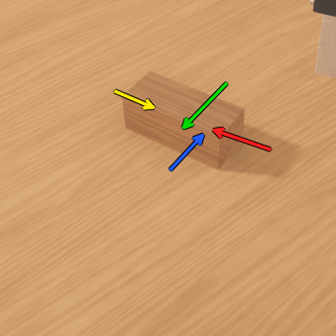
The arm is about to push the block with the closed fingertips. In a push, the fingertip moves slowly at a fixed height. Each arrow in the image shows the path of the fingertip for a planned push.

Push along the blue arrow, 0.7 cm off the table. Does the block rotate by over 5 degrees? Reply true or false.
true
